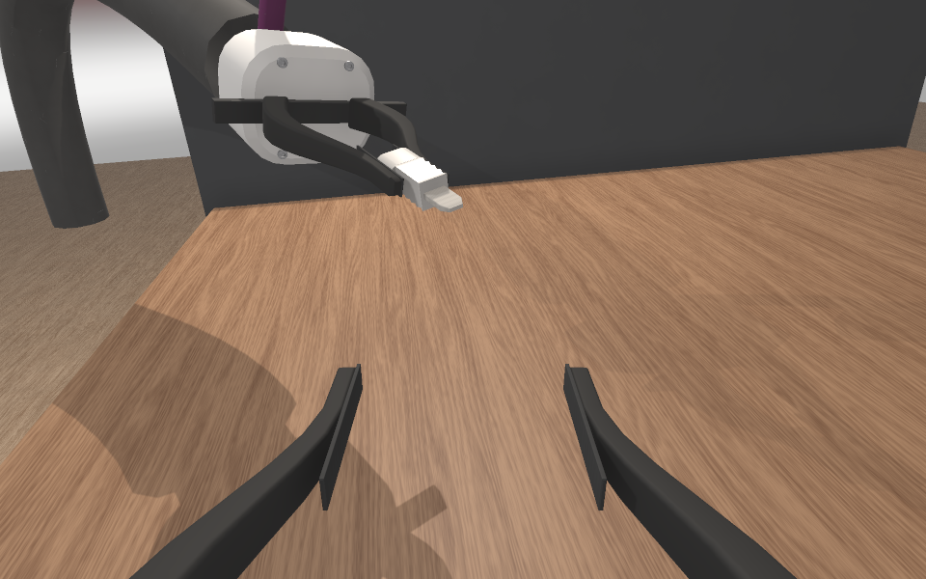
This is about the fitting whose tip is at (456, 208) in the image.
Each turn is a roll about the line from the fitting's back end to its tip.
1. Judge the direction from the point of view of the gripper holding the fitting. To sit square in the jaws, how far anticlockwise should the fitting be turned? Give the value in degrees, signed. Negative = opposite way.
16
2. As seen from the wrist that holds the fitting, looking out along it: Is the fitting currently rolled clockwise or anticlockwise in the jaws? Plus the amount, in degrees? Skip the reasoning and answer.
16° clockwise
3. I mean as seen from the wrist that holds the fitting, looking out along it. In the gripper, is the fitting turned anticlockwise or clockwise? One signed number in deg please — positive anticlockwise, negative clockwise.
-16
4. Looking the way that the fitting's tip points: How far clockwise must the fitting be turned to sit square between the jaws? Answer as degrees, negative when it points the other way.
-16
